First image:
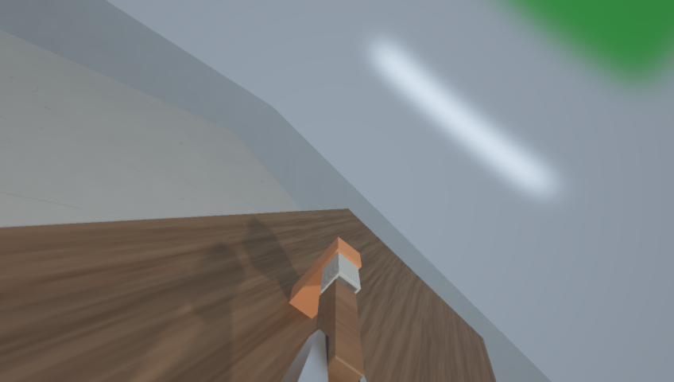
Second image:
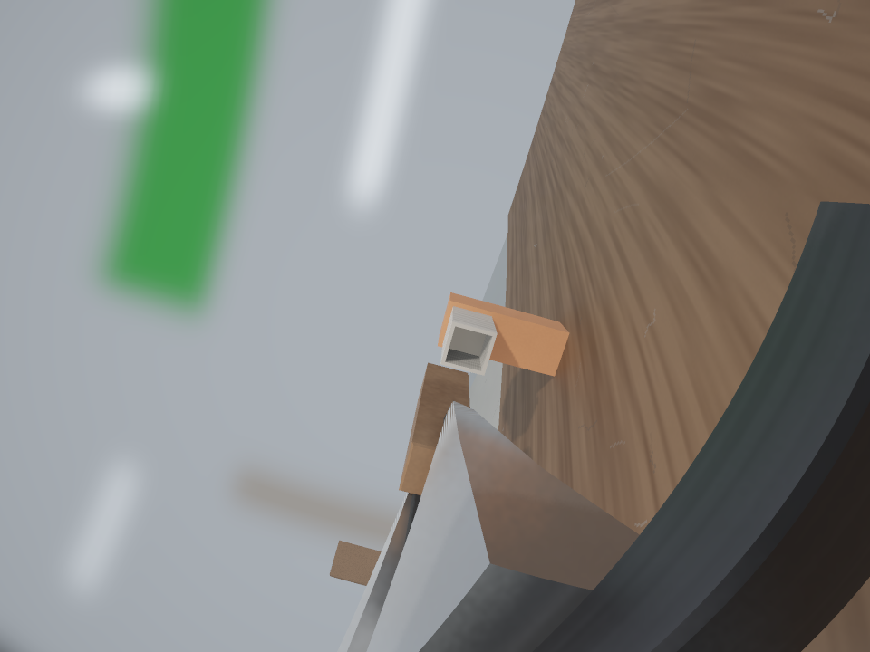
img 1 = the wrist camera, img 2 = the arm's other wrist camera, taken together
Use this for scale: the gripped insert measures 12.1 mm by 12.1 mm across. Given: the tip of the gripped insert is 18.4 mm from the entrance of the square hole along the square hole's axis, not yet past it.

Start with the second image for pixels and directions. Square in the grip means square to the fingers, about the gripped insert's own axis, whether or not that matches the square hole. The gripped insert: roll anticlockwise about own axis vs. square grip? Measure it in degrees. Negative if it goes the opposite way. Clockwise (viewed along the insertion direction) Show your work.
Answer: Across its tip, its midline runs from (424, 381) to (461, 390)
Square in the fingers, that would run from (425, 378) to (460, 393)
So it's rolled about 9° anticlockwise
=> 9
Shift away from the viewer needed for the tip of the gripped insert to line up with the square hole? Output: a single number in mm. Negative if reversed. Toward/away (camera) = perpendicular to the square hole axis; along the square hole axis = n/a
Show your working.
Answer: The second image: tip at (442, 385), square hole at (468, 349)
The first image: tip at (337, 294), square hole at (340, 290)
Let g be the gap along the axis, d the offset away from the second image's camera, and s the offset to the right in the second image
s ≈ -7.9 mm
In the second image it looks 10.3 mm out along the axis: 0.3 g + 0.95 d + 0.09 s = 10.3
In the first image it looks 1.6 mm out along the axis: 0.53 g - 0.38 d + 0.76 s = 1.6
Solving: g = 18.5 mm, d = 5.8 mm
=> -5.8
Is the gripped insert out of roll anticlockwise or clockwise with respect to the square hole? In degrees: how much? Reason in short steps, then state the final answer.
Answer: Across its tip, its midline runs from (424, 381) to (461, 390)
Matched to the square hole, that would run from (424, 381) to (461, 390)
So it's rolled about 0°
=> 0°
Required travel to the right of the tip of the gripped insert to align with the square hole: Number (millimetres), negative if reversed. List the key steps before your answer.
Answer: Tip at (442, 385), square hole at (468, 349)
Gap along the axis ≈ 18.4 mm
Pushed straight in, it lands at (444, 365)
Its miss has a component of 23.8 px to the left
Scale that way ≈ 3.01 px/mm
Offset = 23.8 / 3.01 = 7.9 mm
=> 7.9
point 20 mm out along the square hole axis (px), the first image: (341, 314)
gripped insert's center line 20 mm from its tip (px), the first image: (337, 322)
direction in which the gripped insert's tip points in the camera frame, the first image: [0.00, -0.27, 0.96]
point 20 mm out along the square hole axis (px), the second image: (470, 369)
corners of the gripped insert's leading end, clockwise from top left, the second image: (429, 363), (466, 373), (456, 406), (420, 397)
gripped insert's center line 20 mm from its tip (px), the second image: (440, 415)
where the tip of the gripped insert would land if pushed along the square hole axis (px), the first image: (337, 274)
